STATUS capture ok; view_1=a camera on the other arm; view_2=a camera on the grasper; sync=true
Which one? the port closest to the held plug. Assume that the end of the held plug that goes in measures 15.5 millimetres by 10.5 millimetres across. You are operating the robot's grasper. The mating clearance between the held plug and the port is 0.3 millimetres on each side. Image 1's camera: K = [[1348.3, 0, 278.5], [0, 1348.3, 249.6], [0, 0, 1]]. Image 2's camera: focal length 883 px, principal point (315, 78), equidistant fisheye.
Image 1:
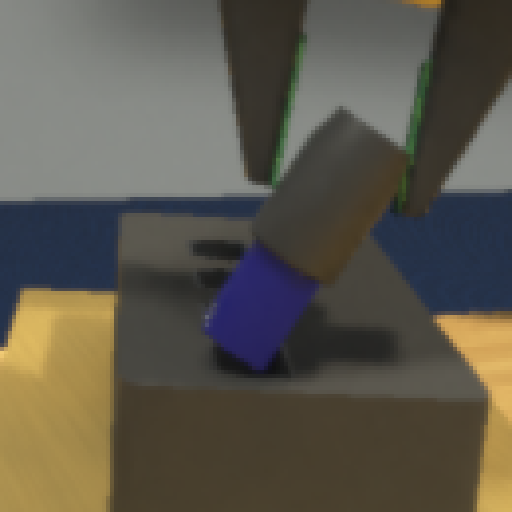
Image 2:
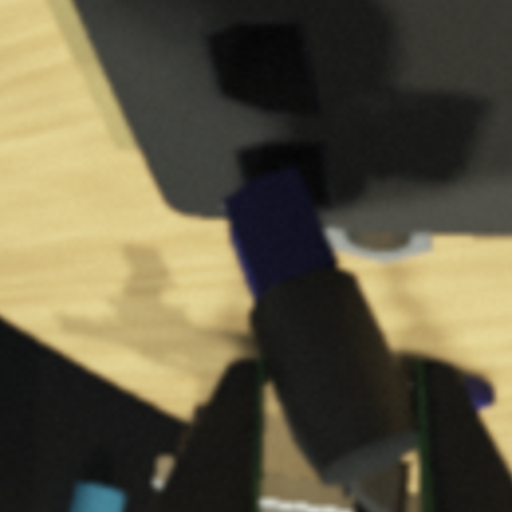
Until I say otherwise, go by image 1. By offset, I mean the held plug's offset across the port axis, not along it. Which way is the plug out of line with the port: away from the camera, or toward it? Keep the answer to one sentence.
It is out of line toward the camera.
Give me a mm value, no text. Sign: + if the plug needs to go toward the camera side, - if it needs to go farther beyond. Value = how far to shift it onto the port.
-3.4
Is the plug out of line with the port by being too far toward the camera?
Yes
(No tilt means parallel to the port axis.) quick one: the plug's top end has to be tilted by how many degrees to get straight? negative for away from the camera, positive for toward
+4°
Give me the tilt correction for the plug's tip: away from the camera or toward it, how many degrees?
Away from the camera, 4°
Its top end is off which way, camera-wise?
Away from the camera.
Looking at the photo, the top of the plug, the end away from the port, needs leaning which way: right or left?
left
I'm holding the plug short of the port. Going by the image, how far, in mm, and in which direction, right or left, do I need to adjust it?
3.0 mm, right
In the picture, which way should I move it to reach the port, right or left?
right
